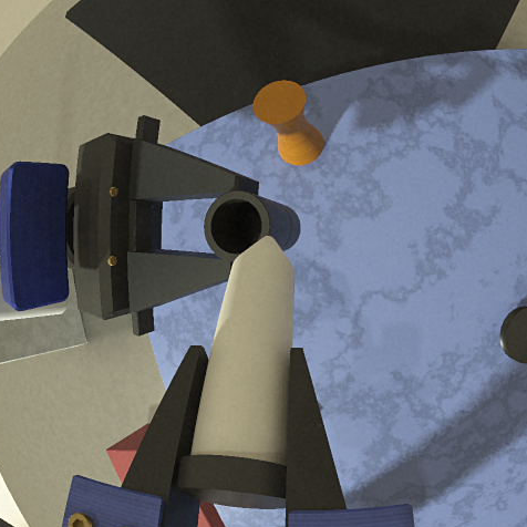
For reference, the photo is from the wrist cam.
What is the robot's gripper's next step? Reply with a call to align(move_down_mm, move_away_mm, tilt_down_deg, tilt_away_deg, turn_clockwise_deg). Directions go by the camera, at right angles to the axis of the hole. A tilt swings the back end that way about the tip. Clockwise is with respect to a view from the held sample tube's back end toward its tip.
align(-5.3, 14.8, -33, 10, 0)

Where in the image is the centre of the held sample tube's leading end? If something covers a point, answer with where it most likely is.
(268, 241)

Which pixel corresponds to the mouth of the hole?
(235, 226)

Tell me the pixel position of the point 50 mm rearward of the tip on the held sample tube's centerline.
(247, 387)

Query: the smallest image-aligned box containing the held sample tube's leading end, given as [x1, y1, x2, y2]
[261, 235, 275, 247]

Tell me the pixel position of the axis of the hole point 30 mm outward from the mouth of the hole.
(192, 225)

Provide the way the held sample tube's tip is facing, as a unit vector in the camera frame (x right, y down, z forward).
[0.00, -0.70, 0.71]

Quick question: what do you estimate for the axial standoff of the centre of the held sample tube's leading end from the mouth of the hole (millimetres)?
10 mm

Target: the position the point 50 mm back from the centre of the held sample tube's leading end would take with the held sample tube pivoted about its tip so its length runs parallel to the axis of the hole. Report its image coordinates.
(180, 252)

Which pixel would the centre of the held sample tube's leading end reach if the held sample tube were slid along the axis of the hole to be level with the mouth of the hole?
(276, 240)
